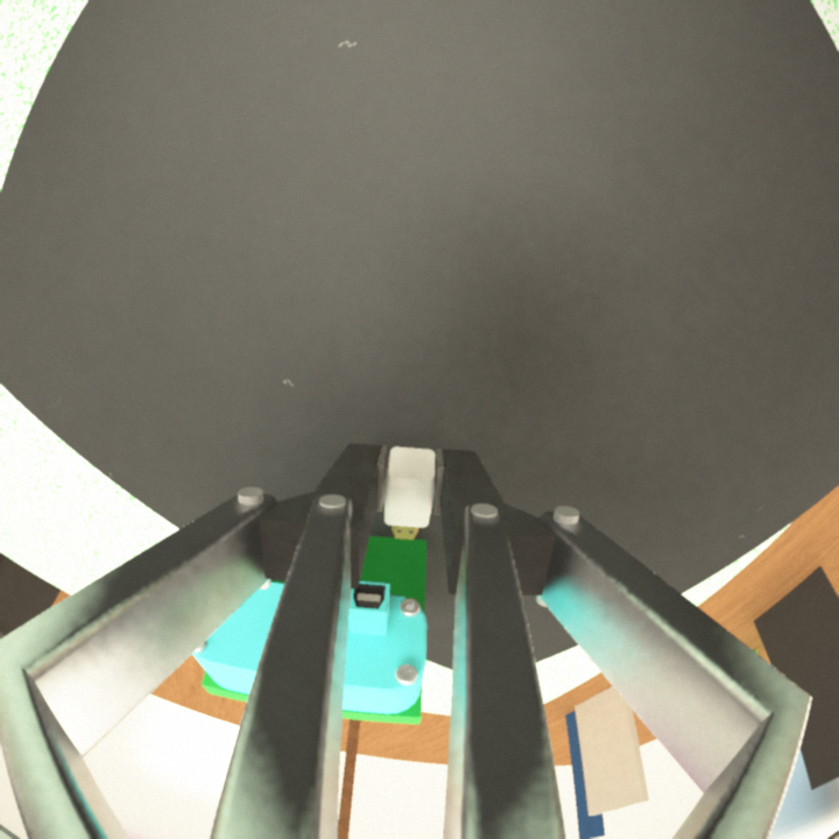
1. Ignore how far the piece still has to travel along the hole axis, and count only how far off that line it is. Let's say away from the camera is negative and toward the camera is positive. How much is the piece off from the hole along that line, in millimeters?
-23.9 mm
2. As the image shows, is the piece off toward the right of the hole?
Yes
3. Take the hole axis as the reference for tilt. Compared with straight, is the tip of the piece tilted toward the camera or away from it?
The tip is tilted 15.8° away from the camera.
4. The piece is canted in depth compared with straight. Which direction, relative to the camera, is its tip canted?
Away from the camera
